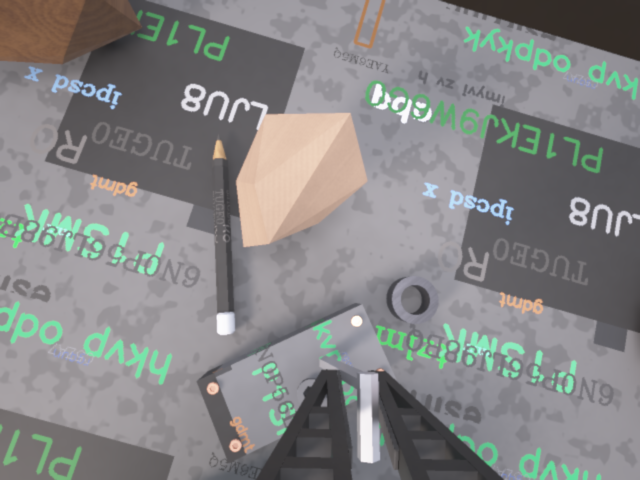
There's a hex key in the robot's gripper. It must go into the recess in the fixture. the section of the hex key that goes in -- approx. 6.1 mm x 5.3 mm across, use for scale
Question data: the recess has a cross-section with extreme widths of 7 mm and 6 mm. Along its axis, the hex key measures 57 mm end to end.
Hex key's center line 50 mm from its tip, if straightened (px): (338, 396)
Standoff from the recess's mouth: 1 mm
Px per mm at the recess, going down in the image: 2.5
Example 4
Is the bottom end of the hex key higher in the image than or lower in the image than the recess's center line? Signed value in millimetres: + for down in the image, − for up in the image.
-13
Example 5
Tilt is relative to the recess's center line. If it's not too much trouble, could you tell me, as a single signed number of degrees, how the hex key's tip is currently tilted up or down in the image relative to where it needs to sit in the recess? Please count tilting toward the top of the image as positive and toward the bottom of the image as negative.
-4°
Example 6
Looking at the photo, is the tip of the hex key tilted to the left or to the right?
To the left.
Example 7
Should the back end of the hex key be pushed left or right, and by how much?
Left, 9°
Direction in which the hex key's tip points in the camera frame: [-0.21, 0.21, 0.95]
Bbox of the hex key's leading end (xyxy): [319, 355, 331, 369]
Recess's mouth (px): (311, 394)
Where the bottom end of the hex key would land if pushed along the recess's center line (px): (325, 362)
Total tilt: 10 deg
